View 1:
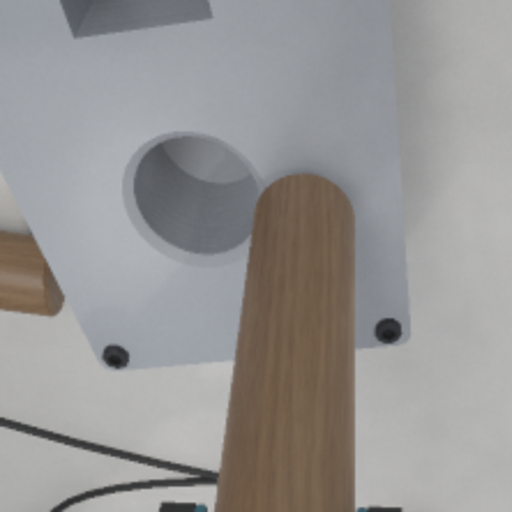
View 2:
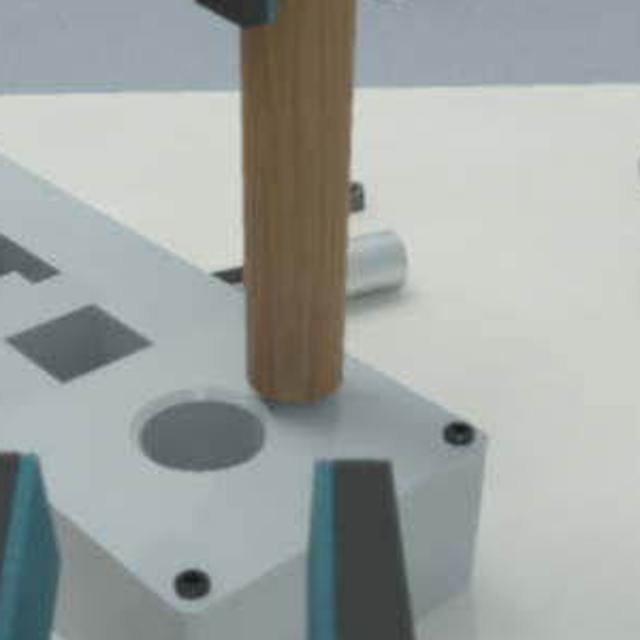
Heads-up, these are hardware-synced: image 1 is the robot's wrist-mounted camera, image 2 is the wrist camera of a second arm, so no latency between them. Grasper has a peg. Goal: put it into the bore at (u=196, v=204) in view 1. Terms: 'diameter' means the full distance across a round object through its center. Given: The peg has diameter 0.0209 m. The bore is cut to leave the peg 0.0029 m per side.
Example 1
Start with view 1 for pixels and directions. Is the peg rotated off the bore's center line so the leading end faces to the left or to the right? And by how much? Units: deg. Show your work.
Leading end at [304, 218]
50 mm back along its center line: [293, 389]
If it were straight, that would be at [293, 388]
The difference has a component of 0.3 px to the right
At about 5.91 px/mm, that's 0.3 / 5.91 = 0.1 mm
Its back end leans asin(0.1 / 50) = 0° that way
Answer: 0°
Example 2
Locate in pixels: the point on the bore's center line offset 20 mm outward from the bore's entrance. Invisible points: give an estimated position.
[184, 262]
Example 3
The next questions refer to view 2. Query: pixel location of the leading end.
[294, 379]
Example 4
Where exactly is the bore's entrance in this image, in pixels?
[202, 427]
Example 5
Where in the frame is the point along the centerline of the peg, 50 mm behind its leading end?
[296, 158]
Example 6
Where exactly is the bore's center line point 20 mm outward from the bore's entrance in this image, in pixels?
[198, 345]
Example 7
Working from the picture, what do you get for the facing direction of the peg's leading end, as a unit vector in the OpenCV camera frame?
[0.00, 0.79, 0.62]
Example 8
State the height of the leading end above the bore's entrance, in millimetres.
3.9 mm
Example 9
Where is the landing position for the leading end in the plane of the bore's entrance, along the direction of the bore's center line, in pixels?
[294, 394]
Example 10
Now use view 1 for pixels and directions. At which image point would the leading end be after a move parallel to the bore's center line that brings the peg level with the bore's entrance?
[305, 208]
